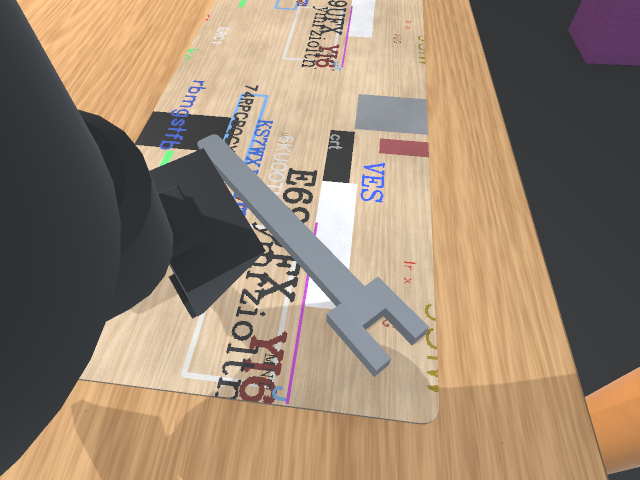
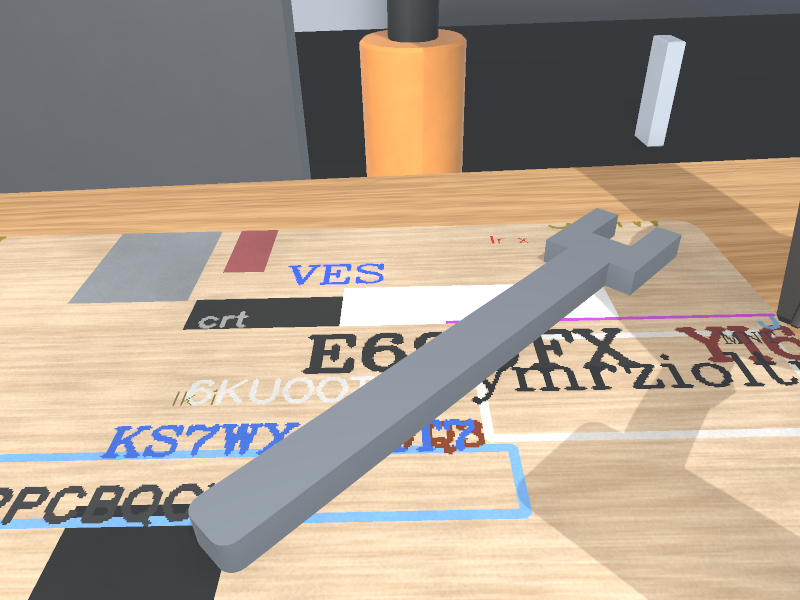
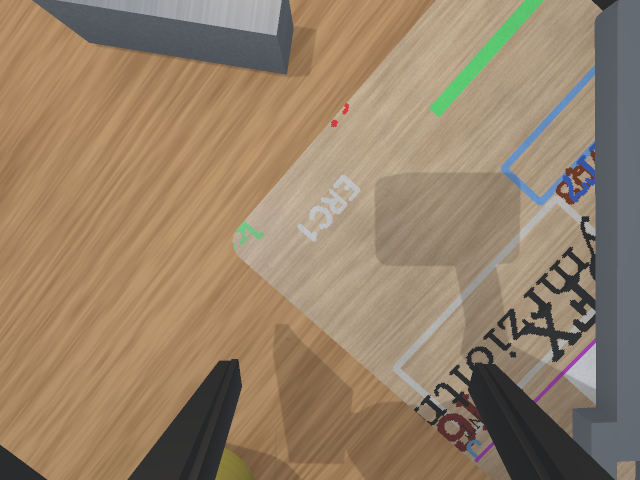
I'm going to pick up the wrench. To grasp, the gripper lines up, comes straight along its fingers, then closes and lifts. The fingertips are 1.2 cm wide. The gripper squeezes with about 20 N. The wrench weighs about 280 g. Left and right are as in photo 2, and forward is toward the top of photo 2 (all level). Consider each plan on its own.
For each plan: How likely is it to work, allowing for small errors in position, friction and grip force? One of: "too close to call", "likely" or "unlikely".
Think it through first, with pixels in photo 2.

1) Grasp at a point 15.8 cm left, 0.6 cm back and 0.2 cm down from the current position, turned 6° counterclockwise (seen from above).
Open fingertips: (130, 367) and (341, 554)
Their height above the table: 3.0 cm
Way in: clear.
Between the pads: nothing. They close 2.0 cm short of it.
Answer: unlikely

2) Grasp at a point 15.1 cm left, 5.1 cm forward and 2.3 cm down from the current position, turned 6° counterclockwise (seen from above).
Open fingertips: (231, 305) and (392, 407)
Their height above the table: 0.9 cm
Way in: a finger hits the wrench at (412, 399).
Answer: unlikely

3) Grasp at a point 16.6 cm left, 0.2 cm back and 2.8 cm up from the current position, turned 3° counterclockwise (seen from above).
Open fingertips: (73, 245) and (263, 413)
Their height above the table: 6.0 cm
Way in: clear.
Between the pads: nothing. They close 14.1 cm to the side of it.
Answer: unlikely

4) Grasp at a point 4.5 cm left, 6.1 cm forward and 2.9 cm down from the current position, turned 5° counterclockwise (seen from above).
Open fingertips: (546, 296) and (774, 391)
Their height above the table: 0.3 cm
Way in: a finger hits the wrench at (555, 272).
Answer: unlikely
